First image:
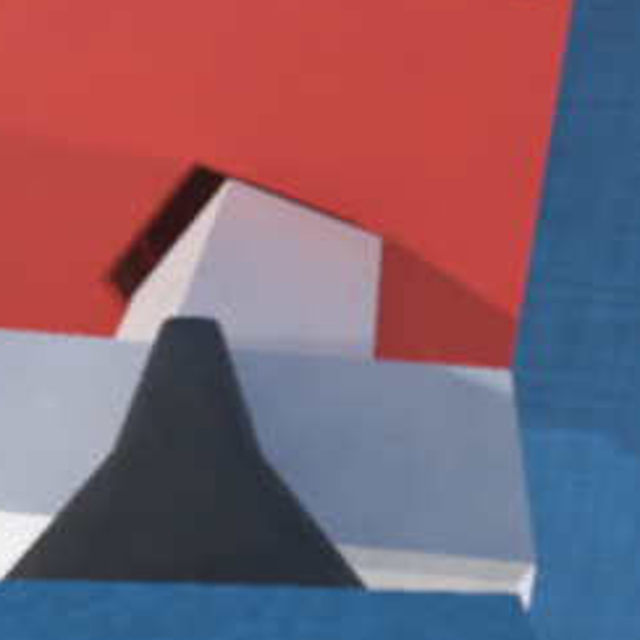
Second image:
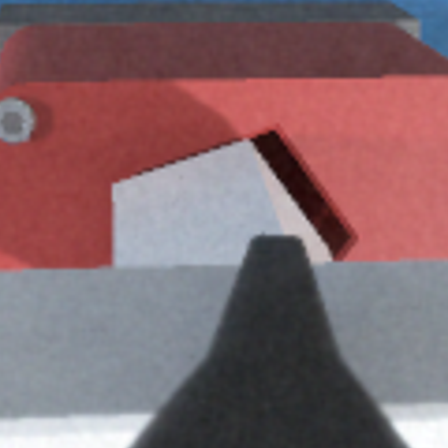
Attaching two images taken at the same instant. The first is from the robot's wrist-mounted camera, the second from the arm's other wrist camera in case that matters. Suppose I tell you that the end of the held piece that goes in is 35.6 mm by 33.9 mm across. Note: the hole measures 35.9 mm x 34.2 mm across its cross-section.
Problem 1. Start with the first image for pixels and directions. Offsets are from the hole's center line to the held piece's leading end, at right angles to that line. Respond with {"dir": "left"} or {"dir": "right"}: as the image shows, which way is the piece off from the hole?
{"dir": "right"}

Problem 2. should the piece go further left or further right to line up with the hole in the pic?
further left

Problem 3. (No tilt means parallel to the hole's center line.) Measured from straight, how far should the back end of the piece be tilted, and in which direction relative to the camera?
3°, away from the camera

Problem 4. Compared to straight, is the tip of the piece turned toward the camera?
No

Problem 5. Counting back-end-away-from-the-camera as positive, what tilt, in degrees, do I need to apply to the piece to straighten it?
3 degrees
